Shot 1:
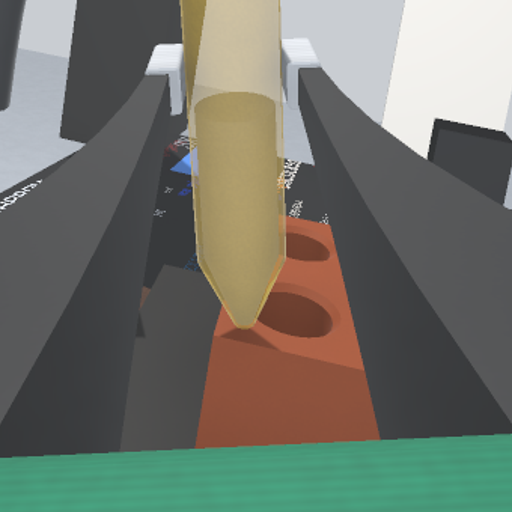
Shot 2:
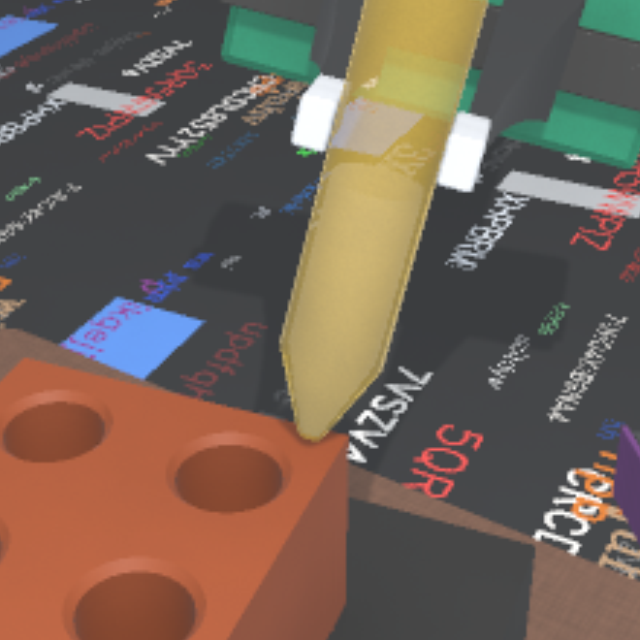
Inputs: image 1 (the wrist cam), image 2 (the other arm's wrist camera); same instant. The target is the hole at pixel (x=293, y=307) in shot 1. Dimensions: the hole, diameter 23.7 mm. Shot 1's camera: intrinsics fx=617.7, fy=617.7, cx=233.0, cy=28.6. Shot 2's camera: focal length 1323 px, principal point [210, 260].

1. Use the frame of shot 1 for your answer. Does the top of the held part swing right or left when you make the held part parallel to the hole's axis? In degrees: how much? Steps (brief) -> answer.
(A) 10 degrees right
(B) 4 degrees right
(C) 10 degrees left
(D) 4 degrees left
Lower end at [244, 321]
50 mm back along its center line: [236, 149]
If it were straight, that would be at [275, 139]
The difference has a component of 33.7 px left
At about 4.0 px/mm, that's 33.7 / 4.0 = 8.4 mm
Its top leans asin(8.4 / 50) = 10° that way, so its lower end points right
Answer: A

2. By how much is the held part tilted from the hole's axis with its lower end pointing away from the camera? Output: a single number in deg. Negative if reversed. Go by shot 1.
11

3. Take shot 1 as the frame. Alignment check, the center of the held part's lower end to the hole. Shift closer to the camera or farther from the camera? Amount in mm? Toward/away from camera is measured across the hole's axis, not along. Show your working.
Shot 1: lower end at [244, 321], hole at [293, 307]
Shot 2: lower end at [310, 433], hole at [228, 471]
Let g be the gap along the axis, d the offset away from shot 1's camera, and s the offset to the right in shot 1
s ≈ -12.5 mm
In shot 1 it looks -6.1 mm out along the axis: 0.87 g + 0.49 d + 0.02 s = -6.1
In shot 2 it looks 7.6 mm out along the axis: 0.78 g - 0.56 d + 0.28 s = 7.6
Solving: g = 2.5 mm, d = -16.4 mm
Answer: 16.4 mm farther
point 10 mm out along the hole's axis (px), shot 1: [298, 275]
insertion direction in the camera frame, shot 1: [-0.15, 0.98, 0.11]
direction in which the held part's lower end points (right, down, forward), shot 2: [-0.19, 0.89, 0.41]
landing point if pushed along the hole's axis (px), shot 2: [310, 442]
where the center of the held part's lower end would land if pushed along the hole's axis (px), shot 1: [243, 329]

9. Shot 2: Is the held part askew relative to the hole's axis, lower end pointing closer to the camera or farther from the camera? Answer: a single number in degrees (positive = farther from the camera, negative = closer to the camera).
-6

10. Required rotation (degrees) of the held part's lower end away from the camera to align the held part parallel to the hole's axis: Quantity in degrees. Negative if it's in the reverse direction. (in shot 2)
6

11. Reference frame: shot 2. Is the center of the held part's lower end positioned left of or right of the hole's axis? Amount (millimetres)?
18.1 mm right

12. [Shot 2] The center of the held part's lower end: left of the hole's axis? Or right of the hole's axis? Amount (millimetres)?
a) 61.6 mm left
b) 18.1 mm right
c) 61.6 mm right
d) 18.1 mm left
b
